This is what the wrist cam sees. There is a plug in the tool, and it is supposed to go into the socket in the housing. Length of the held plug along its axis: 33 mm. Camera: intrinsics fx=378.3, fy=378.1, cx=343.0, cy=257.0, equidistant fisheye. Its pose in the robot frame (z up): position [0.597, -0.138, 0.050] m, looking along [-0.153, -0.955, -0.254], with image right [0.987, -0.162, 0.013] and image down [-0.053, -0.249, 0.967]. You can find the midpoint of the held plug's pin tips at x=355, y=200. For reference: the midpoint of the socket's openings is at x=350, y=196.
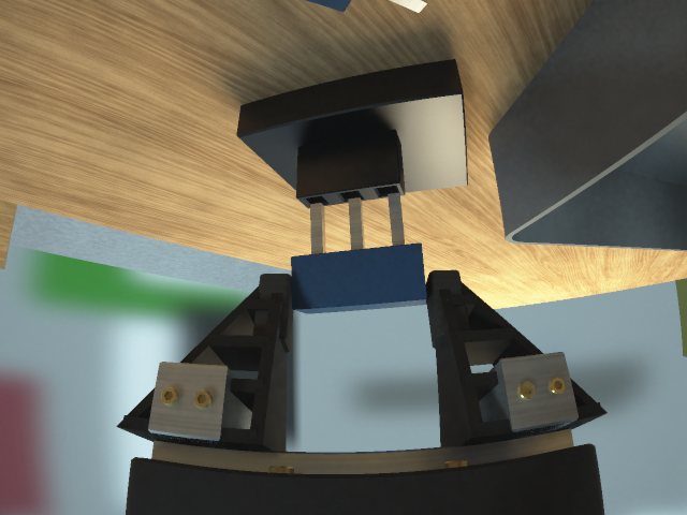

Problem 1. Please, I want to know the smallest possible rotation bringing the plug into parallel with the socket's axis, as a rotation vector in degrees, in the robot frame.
[-1, -2, 0]

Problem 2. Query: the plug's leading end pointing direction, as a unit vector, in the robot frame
[-0.03, 0.01, -1.00]

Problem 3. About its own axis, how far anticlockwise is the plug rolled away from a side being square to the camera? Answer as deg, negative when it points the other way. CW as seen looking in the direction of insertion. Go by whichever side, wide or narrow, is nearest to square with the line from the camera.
9

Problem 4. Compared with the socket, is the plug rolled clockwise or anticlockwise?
clockwise

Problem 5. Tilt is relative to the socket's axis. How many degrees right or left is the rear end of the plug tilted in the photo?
2° right.

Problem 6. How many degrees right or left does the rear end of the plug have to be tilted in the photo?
2° left.

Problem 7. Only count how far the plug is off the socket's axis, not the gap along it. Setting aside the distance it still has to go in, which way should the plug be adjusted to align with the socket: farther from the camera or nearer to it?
Farther

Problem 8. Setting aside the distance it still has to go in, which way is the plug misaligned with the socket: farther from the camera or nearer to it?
Nearer

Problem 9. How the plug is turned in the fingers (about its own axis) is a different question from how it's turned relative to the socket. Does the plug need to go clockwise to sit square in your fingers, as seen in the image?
Yes

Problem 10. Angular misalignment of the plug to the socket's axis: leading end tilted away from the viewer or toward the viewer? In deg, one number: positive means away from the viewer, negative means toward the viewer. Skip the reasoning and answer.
0

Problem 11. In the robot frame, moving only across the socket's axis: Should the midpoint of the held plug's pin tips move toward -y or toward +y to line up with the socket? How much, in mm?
4.1 mm -y

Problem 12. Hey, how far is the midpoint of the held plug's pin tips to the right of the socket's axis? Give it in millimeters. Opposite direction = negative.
1.4

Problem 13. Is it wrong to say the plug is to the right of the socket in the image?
No
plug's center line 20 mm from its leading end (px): x=359, y=264
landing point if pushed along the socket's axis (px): x=354, y=190
